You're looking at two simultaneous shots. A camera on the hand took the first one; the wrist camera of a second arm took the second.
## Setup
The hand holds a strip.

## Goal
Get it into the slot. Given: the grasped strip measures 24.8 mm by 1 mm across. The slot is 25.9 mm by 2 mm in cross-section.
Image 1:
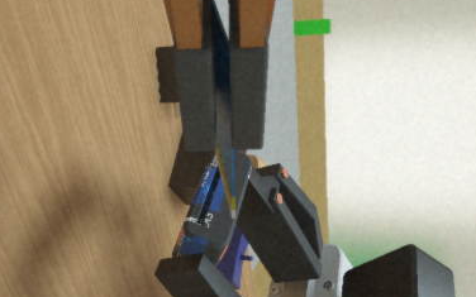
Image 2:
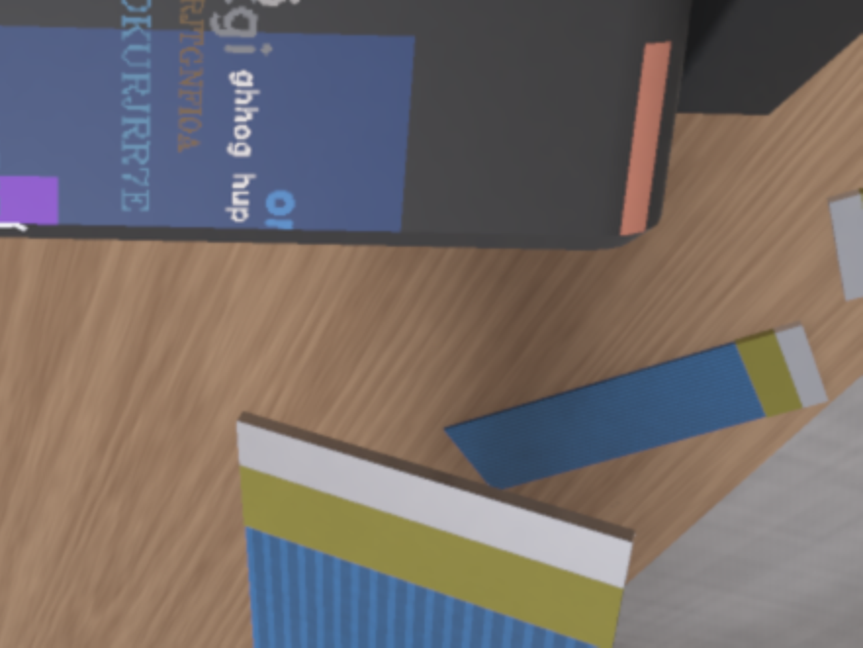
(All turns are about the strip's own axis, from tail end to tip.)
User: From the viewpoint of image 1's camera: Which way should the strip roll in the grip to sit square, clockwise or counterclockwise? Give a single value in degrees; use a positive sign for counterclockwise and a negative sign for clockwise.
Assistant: -11
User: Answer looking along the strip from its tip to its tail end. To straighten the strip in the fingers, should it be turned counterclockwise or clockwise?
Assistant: Counterclockwise
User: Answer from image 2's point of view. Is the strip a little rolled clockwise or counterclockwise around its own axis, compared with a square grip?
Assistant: Clockwise
